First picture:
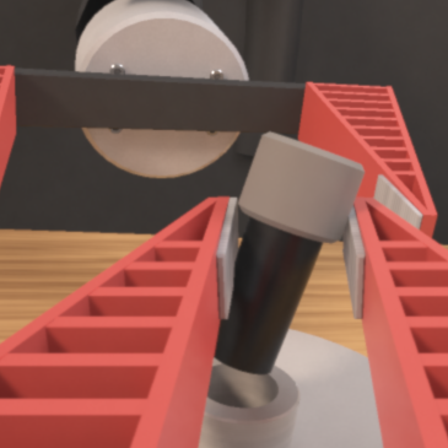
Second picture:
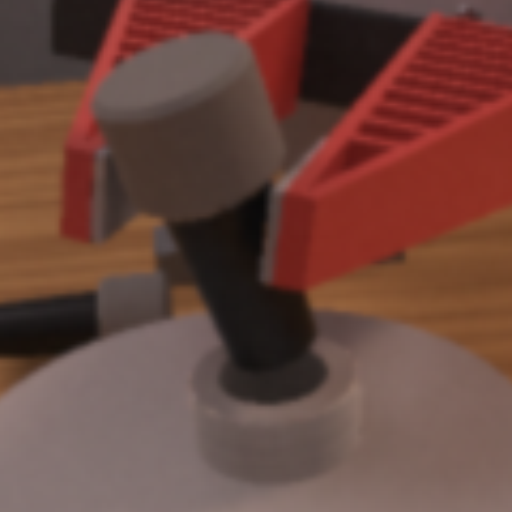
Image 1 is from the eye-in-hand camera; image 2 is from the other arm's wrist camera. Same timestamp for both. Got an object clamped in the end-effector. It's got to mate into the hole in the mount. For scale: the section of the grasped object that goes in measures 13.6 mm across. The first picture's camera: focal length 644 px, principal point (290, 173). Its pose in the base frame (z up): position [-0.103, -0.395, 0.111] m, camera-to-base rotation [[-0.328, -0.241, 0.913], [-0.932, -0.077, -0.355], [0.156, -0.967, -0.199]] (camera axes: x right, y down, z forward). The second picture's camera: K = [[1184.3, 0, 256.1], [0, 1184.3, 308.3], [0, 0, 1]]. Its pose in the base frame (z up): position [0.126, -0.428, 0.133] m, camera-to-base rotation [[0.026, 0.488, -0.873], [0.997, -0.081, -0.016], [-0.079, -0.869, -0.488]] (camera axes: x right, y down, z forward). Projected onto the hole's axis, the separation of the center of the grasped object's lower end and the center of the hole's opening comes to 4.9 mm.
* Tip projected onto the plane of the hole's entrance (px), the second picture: (275, 374)
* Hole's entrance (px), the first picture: (238, 384)
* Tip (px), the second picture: (272, 341)
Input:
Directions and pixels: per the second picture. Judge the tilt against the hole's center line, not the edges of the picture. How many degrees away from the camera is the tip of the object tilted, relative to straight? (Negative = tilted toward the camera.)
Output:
5°
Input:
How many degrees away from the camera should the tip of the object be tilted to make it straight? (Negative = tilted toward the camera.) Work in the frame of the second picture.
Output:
-5°
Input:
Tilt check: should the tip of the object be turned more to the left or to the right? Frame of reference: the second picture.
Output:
left
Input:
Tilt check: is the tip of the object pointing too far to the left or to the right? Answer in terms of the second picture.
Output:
right
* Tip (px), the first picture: (240, 358)
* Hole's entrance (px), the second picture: (272, 373)
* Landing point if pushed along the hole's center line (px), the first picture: (236, 384)
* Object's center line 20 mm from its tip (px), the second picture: (223, 213)
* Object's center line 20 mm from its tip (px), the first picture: (278, 252)
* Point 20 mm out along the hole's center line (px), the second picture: (261, 235)
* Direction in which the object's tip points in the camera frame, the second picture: [0.30, 0.78, 0.55]
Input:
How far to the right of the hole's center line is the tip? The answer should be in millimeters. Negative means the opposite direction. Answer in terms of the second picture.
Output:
0.3
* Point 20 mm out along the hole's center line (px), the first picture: (254, 279)
